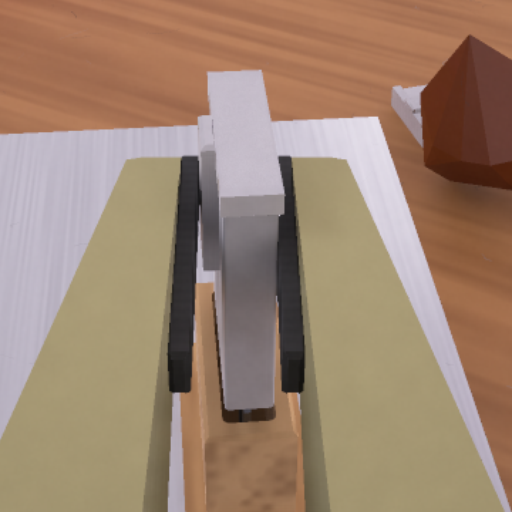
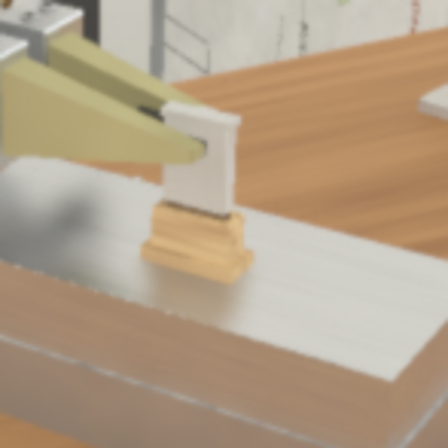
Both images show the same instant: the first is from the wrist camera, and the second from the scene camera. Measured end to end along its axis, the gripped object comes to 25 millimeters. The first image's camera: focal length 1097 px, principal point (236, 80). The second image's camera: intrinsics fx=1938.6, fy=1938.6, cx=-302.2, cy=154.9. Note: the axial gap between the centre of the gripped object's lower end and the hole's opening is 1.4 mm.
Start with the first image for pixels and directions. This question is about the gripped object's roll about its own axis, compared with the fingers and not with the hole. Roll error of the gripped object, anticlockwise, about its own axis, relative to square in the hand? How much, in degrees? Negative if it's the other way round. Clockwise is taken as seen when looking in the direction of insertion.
4.5
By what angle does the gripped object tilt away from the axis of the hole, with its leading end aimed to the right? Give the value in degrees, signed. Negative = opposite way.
-0.2
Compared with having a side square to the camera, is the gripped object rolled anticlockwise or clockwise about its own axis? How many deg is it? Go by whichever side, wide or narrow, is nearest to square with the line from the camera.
Anticlockwise, 4.9°
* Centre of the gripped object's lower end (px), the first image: (242, 342)
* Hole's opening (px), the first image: (241, 351)
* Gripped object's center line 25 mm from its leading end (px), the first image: (242, 129)
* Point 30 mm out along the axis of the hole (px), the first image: (241, 92)
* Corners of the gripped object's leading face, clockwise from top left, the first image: (213, 283), (256, 281), (274, 409), (224, 412)
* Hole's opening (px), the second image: (198, 209)
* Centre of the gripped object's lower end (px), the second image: (197, 204)
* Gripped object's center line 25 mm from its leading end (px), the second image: (200, 113)
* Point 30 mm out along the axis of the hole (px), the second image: (202, 99)
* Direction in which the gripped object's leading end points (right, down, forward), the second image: [0.09, 0.90, 0.43]
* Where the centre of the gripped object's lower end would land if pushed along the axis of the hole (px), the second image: (197, 209)
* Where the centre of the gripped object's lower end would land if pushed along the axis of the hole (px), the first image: (242, 352)
